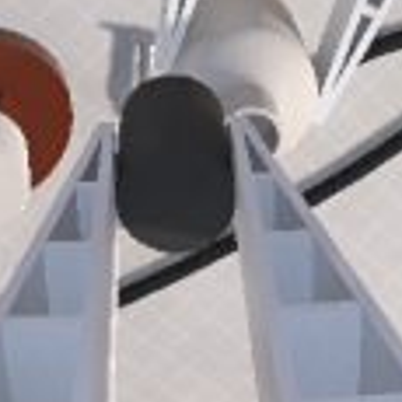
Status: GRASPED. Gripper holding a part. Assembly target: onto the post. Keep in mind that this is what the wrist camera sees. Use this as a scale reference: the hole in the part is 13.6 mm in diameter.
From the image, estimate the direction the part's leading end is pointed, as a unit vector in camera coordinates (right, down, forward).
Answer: [-0.01, -0.28, 0.96]
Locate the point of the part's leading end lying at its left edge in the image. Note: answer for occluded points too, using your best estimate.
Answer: (120, 128)
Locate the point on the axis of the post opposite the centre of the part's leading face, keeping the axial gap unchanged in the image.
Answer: (251, 144)
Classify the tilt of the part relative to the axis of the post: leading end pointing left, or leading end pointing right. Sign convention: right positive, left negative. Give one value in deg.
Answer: 0
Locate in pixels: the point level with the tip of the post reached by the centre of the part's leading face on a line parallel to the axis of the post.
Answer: (171, 118)
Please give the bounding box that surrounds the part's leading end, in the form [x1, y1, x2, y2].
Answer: [120, 74, 224, 169]
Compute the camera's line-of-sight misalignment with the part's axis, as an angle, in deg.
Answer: 23
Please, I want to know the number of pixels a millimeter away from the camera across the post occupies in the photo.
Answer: 5.1
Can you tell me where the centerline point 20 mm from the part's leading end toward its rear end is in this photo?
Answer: (174, 171)
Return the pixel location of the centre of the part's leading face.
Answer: (172, 122)
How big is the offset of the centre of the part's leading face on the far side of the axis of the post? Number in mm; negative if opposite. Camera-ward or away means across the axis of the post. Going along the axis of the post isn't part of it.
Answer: -6
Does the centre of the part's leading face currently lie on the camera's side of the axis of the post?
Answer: yes
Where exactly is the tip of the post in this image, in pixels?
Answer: (250, 139)
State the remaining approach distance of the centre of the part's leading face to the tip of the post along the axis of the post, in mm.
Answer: 2 mm
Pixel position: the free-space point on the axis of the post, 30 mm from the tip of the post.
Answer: (266, 218)
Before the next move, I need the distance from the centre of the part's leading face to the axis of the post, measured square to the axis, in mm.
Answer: 15
